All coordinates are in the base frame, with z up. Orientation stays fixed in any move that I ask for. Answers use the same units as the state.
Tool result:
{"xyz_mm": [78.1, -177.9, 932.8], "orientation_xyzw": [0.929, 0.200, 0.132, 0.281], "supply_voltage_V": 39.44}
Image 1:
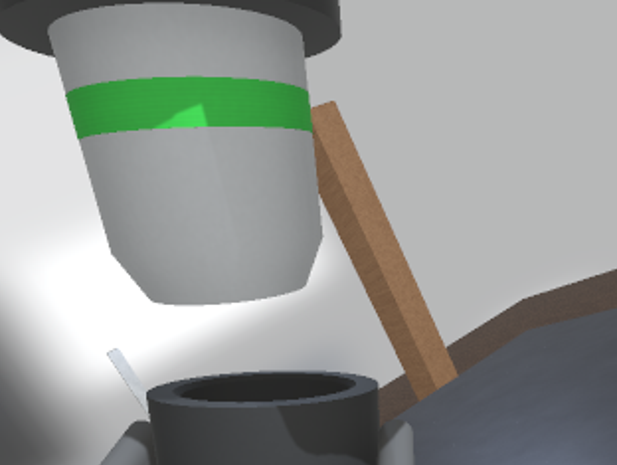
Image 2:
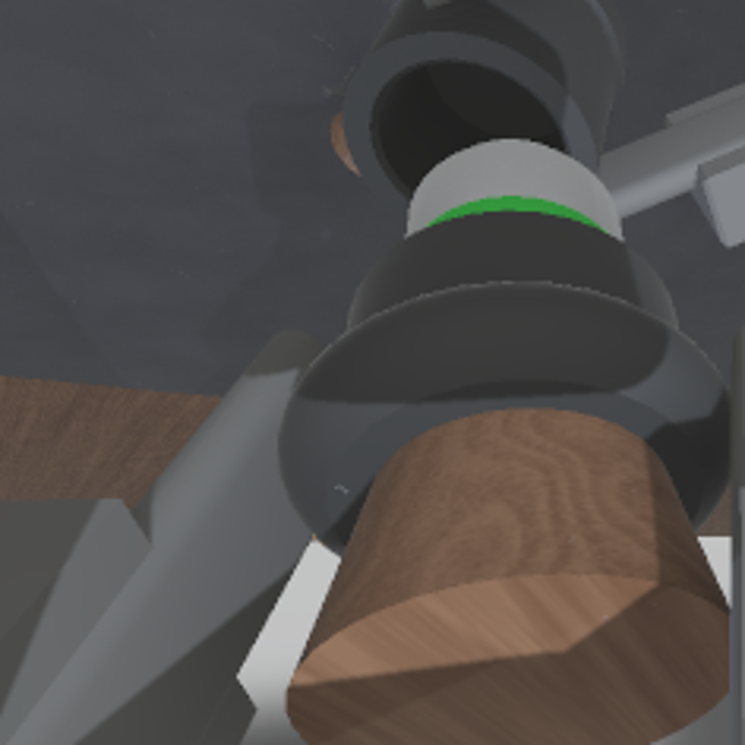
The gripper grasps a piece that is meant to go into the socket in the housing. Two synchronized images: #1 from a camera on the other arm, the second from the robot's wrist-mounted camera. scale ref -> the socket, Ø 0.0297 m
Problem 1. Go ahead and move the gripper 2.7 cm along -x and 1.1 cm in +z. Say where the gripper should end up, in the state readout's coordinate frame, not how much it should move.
[51.1, -177.9, 943.8]
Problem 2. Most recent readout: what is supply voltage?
39.44 V
